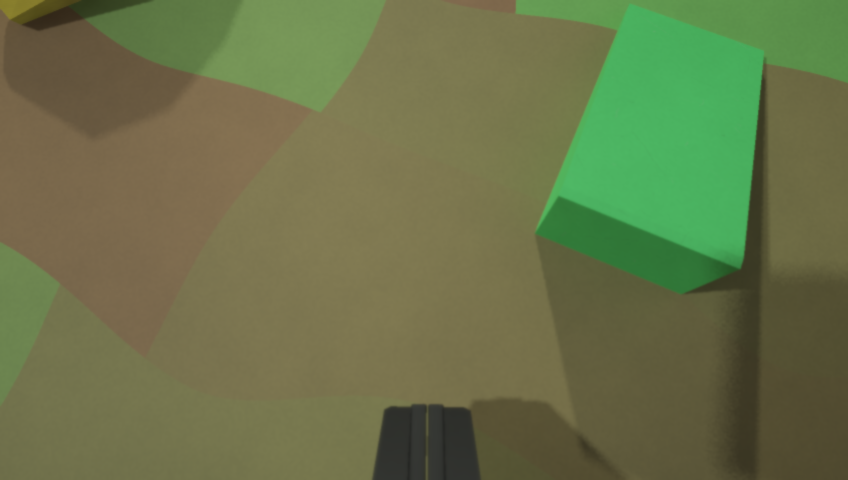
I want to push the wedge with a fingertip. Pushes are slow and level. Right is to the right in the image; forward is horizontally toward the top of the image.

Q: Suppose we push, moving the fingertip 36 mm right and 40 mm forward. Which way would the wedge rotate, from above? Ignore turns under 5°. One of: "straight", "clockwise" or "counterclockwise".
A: straight
